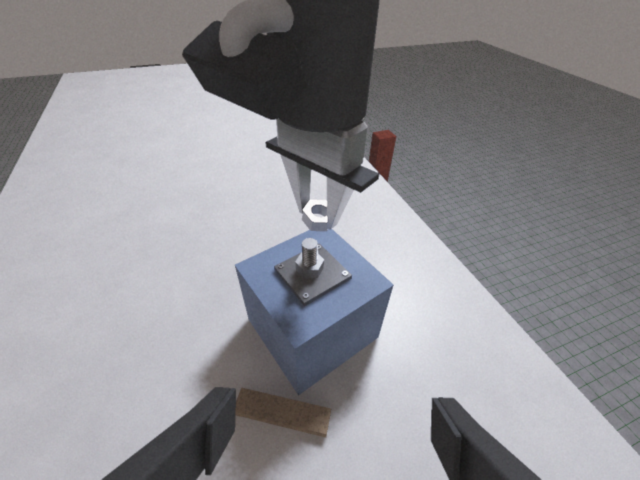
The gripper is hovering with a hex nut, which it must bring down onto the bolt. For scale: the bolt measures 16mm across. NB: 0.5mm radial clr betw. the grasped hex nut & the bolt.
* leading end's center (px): x=317, y=220
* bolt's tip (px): x=309, y=243

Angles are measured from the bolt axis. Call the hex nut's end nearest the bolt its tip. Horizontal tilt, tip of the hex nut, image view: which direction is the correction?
Right

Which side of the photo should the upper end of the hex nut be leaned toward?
The left.
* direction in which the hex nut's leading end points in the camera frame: [-0.18, 0.60, 0.78]
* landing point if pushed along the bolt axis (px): x=317, y=242
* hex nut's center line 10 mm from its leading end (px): x=319, y=213
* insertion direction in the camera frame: [-0.03, 0.71, 0.70]

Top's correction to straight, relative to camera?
8° away from the camera.

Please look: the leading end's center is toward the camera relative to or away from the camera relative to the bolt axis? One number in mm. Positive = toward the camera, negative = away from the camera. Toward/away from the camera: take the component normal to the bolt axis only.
-1
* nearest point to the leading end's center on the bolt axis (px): x=309, y=221
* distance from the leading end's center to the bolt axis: 7 mm
